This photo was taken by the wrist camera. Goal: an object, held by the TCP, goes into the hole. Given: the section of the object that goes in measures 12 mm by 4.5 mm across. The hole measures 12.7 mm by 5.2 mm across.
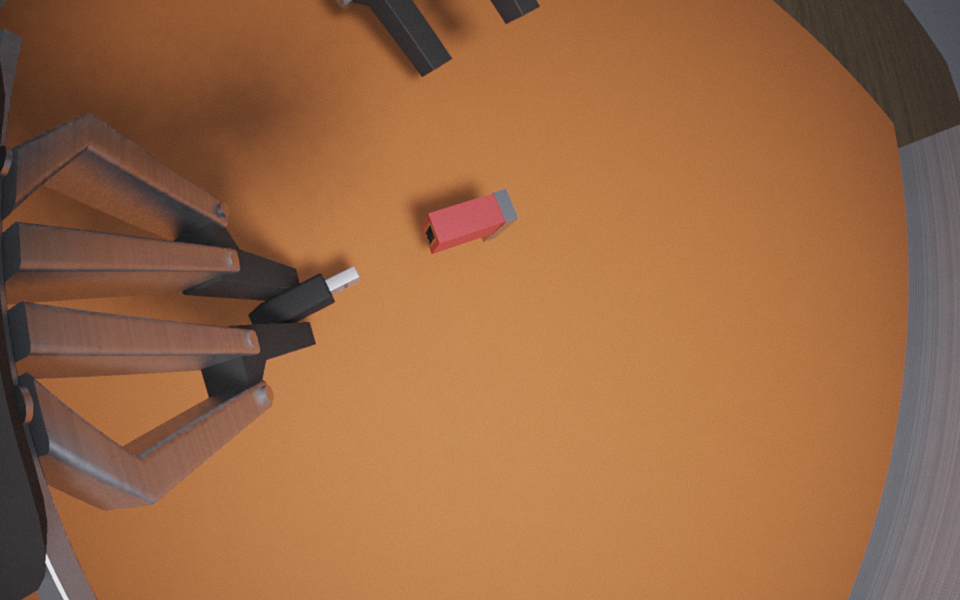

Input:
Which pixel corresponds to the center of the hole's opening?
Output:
(430, 235)
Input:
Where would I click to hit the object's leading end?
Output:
(357, 273)
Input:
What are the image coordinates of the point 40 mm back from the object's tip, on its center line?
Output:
(263, 321)
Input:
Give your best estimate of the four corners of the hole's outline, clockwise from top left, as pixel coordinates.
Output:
(430, 224), (435, 237), (430, 245), (425, 232)
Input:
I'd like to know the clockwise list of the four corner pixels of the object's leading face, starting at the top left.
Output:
(354, 265), (359, 276), (359, 281), (354, 271)
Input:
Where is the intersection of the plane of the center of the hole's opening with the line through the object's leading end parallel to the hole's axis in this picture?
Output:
(432, 247)
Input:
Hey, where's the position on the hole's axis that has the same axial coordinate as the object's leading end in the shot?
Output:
(353, 261)
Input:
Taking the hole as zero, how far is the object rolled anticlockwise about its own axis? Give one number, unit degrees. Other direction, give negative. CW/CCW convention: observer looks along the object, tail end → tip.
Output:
0
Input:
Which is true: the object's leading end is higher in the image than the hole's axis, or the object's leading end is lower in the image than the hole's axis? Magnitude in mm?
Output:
lower, 4.9 mm
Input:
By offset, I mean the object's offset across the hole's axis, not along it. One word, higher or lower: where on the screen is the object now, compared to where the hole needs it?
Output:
lower
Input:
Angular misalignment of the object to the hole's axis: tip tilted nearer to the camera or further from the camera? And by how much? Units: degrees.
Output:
further, 1 degree
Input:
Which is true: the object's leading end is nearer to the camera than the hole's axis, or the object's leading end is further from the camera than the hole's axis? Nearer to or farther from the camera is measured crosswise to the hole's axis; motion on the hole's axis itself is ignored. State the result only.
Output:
further
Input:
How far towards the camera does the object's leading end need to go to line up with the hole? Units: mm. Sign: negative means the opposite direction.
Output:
+3.0
